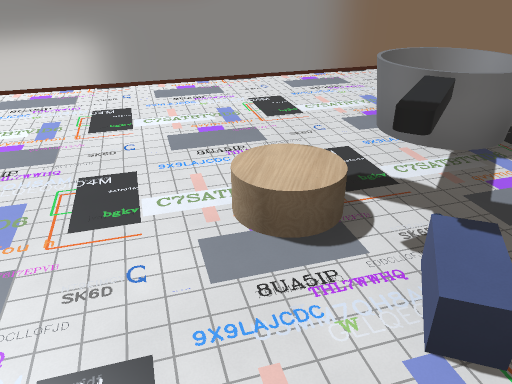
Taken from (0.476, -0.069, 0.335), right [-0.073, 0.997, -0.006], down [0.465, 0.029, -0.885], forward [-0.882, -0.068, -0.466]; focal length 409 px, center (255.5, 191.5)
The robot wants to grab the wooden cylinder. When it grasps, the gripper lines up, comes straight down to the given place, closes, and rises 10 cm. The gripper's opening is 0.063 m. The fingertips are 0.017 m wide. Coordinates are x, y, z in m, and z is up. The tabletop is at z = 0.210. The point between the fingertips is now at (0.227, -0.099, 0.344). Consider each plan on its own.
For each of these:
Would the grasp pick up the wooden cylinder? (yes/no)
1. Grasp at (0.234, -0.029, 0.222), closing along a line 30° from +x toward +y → no
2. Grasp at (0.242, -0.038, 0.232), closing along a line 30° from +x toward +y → no
